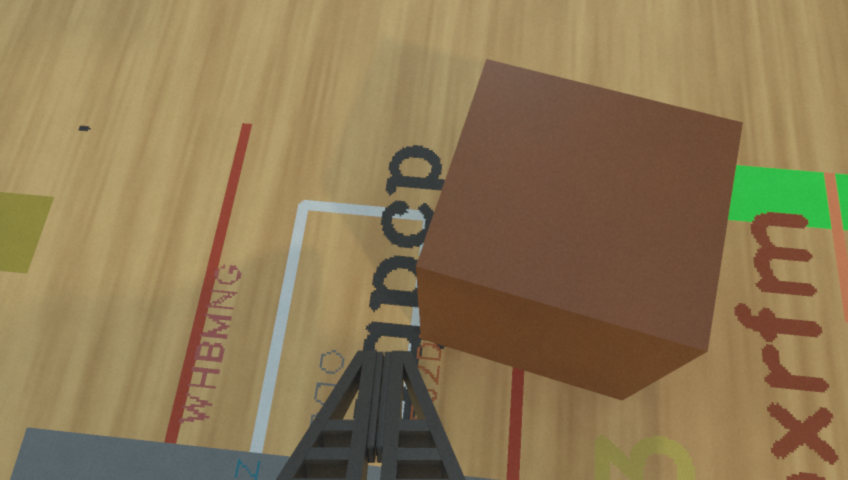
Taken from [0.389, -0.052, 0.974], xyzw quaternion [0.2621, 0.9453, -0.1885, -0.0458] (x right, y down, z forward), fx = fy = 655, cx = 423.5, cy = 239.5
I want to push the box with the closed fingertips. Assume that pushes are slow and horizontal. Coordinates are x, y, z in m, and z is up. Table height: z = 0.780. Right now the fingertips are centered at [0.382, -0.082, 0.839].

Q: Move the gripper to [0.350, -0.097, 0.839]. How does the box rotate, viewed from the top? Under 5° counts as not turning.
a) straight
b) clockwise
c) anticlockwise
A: b

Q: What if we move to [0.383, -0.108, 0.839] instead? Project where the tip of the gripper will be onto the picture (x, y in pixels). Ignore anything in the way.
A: [325, 257]

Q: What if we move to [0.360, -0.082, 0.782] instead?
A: [464, 360]
